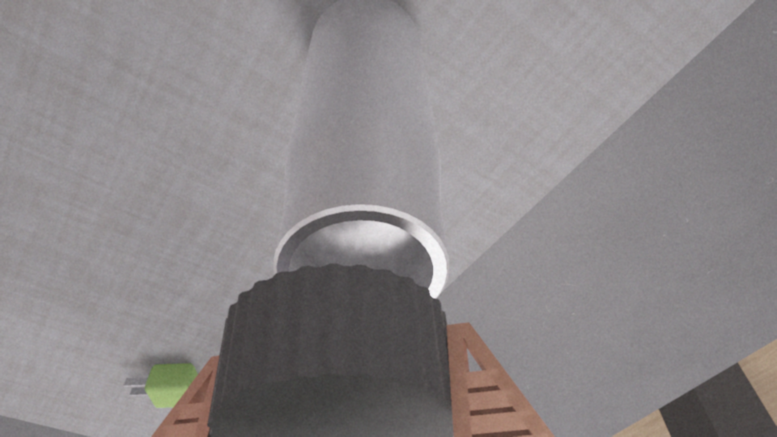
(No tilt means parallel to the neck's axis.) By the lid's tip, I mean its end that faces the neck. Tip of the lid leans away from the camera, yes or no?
No
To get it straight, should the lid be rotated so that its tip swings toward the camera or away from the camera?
Away from the camera
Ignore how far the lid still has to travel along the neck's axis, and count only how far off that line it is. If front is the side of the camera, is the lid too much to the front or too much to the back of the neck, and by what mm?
Too much to the back, 3.0 mm.
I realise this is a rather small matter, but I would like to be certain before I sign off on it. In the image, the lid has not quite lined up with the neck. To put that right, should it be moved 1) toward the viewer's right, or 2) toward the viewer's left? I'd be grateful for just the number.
1
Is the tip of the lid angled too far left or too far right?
Too far left
